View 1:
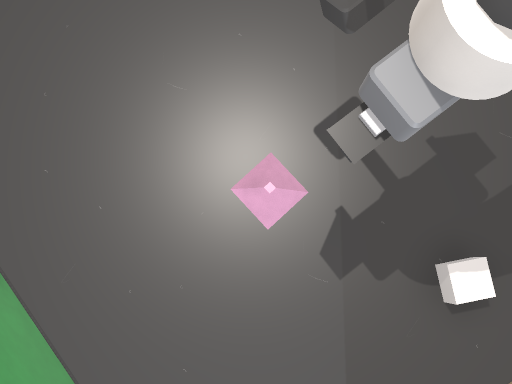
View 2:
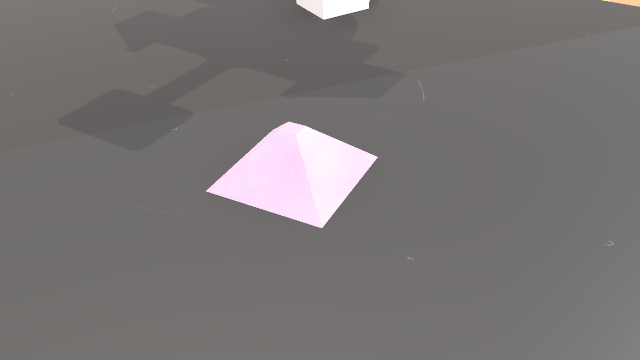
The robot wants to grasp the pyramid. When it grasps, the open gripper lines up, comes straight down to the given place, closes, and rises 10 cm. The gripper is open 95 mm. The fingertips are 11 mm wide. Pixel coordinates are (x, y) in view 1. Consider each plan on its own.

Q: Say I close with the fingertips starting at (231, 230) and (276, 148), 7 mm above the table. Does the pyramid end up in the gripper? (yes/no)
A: no

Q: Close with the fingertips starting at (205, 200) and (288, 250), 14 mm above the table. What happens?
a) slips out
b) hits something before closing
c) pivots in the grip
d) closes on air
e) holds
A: d

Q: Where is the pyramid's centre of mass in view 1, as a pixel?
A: (269, 189)
